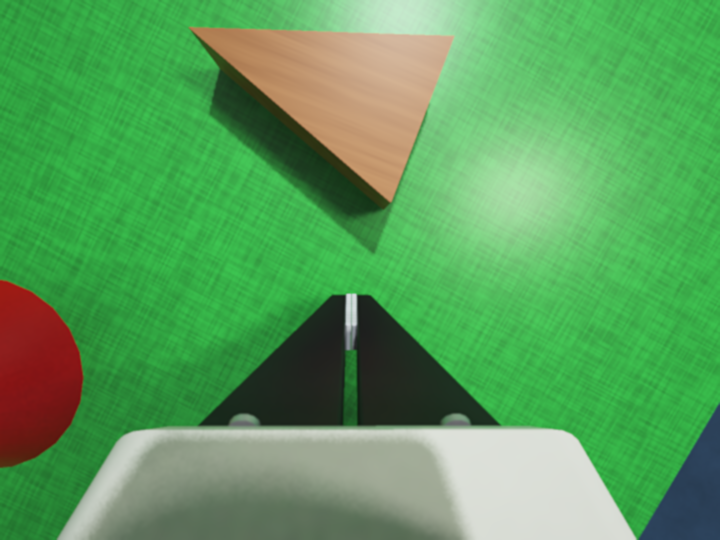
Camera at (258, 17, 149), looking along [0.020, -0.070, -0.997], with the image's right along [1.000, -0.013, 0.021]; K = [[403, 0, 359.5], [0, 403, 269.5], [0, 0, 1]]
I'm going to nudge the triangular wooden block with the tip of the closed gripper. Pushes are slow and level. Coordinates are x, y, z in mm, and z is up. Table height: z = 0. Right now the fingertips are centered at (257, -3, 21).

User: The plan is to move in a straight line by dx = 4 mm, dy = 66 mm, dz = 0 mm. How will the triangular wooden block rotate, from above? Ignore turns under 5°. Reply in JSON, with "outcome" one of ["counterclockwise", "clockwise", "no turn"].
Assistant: {"outcome": "counterclockwise"}

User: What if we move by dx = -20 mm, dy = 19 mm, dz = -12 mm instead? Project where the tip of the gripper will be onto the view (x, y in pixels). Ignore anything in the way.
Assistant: (292, 248)

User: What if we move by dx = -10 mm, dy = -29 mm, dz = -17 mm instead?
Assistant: (326, 377)
